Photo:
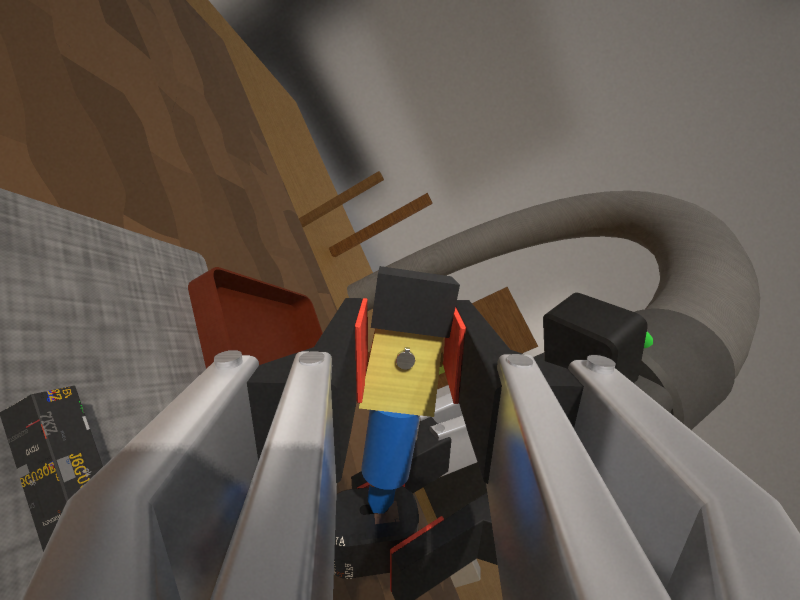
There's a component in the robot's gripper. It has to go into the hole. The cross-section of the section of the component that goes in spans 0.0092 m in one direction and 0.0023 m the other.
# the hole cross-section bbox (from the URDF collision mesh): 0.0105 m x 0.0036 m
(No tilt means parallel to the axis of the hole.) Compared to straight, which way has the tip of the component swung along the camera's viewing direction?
Toward the camera

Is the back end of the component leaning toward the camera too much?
No

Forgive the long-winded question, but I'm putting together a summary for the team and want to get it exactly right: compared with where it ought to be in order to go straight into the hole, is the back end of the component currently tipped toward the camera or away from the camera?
Away

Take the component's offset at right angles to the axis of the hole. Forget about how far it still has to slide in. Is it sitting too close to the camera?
Yes

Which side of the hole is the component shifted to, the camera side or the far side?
The camera side, 1 mm.

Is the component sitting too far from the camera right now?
No

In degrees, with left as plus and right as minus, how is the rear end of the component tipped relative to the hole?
-7°

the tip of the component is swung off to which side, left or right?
left

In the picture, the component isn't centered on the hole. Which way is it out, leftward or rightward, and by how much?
Rightward, 2 mm

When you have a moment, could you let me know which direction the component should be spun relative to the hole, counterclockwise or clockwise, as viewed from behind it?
Counterclockwise
